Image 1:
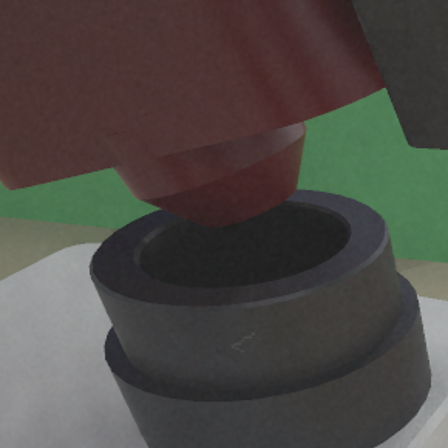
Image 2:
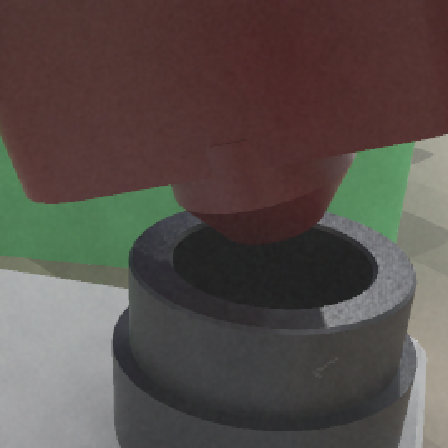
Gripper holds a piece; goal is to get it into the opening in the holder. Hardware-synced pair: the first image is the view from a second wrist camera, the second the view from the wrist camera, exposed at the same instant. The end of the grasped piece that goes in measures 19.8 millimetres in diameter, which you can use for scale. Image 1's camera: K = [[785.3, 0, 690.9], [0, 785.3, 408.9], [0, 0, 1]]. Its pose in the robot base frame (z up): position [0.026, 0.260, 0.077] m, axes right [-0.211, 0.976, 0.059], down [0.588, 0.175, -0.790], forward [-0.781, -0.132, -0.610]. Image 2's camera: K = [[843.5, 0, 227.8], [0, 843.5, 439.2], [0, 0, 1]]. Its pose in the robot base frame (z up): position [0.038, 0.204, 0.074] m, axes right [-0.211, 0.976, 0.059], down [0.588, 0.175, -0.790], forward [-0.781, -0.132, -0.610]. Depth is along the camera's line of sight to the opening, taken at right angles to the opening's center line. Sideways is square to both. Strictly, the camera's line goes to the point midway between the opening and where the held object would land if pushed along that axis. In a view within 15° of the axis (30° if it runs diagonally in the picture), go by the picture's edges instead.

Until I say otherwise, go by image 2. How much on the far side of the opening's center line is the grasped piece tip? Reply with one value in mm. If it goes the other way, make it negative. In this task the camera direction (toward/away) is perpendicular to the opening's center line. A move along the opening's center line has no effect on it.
3

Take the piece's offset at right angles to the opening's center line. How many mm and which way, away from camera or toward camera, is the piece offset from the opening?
3 mm away from the camera.

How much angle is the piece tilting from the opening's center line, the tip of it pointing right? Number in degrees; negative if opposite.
18

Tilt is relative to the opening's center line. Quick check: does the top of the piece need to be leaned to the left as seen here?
No.
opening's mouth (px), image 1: (247, 239)
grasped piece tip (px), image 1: (251, 205)
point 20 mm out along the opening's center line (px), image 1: (191, 60)
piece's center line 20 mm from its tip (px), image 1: (139, 27)
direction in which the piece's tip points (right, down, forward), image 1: [0.25, 0.77, 0.59]
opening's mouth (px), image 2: (273, 257)
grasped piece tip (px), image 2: (275, 220)
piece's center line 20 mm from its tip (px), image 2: (229, 29)
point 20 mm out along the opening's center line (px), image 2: (292, 64)
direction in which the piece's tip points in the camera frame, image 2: [0.25, 0.77, 0.59]
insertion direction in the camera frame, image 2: [-0.06, 0.79, 0.61]
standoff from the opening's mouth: 3 mm
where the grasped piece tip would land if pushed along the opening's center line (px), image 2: (272, 246)
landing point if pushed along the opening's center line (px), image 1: (258, 229)
